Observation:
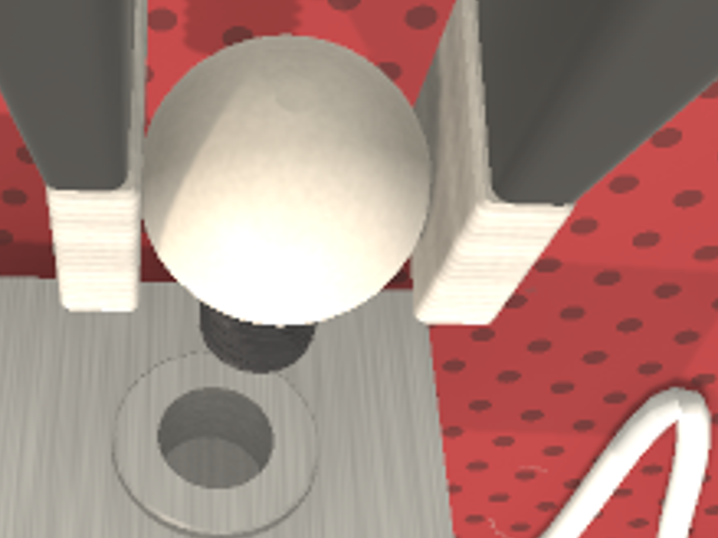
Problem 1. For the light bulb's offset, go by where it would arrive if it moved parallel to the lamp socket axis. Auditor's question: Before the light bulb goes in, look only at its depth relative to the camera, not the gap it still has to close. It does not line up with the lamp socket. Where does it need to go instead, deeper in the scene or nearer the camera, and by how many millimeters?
Nearer the camera, 1 mm

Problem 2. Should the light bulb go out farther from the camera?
No

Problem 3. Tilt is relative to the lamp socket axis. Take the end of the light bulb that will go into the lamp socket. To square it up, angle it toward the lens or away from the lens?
Toward the lens

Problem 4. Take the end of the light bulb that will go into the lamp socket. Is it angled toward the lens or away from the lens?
Away from the lens

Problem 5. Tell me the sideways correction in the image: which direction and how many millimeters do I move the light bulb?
Left, 3 mm
